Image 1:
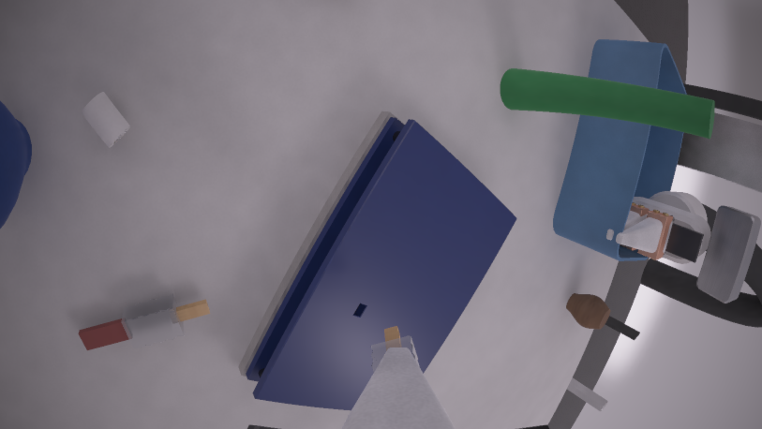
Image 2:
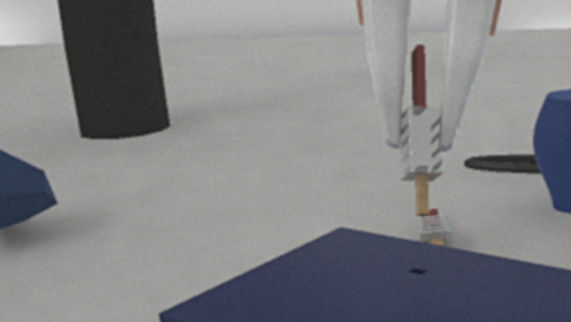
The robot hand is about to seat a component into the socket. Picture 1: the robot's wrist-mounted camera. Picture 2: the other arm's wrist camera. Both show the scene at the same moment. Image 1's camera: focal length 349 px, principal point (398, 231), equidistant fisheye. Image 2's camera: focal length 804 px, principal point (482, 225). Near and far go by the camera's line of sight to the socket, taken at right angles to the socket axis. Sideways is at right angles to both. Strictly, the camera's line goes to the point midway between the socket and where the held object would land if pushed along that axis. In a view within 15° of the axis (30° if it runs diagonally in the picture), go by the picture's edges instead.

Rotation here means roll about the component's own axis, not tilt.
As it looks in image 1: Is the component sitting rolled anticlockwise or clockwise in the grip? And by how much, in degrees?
anticlockwise, 15°

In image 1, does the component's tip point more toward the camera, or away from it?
away

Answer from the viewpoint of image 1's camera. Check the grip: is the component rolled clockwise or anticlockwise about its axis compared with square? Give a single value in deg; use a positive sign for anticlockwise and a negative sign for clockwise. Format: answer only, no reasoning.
15
